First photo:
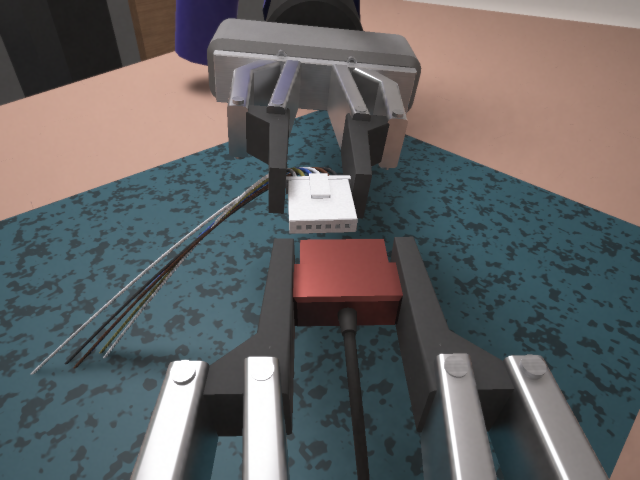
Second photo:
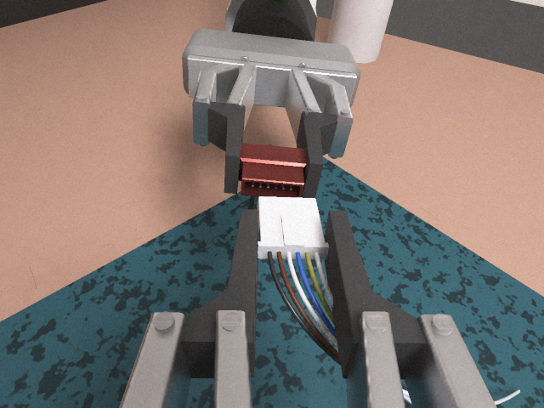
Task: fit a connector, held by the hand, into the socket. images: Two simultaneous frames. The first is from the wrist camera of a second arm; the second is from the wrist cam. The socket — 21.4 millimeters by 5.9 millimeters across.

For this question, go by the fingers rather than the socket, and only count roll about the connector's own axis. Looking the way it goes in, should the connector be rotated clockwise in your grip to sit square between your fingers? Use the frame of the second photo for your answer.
No
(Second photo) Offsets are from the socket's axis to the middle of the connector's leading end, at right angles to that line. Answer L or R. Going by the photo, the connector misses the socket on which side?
R
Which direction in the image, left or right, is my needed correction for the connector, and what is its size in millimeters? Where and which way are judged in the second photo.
Left, 5.3 mm
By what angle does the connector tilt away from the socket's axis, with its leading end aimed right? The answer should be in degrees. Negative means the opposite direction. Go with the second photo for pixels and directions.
-3
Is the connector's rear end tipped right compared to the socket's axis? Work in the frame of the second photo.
Yes
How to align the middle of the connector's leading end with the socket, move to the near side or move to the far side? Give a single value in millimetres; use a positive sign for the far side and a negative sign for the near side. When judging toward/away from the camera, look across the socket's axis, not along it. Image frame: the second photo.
0.7
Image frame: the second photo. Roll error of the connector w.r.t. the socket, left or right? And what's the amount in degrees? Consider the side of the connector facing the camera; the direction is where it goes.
1° left
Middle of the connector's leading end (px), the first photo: (323, 226)
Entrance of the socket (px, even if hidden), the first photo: (341, 249)
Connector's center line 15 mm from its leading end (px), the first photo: (319, 198)
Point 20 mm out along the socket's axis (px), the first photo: (337, 207)
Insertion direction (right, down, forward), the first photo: [0.02, 0.66, -0.75]
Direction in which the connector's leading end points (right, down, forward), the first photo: [0.07, 0.65, -0.76]
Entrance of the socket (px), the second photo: (272, 190)
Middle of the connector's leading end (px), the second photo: (286, 202)
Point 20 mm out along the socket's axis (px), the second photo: (272, 226)
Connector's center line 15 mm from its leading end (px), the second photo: (290, 232)
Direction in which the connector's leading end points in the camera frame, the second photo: [-0.05, -0.66, 0.75]
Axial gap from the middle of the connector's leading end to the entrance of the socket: 8.6 mm
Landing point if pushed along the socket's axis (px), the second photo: (285, 188)
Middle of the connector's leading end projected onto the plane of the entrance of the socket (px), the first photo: (324, 245)
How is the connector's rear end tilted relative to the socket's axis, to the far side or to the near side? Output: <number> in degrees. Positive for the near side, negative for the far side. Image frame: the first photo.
-1
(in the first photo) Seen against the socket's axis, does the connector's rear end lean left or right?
Left
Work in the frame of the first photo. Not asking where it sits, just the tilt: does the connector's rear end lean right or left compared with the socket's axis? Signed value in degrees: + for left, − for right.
3
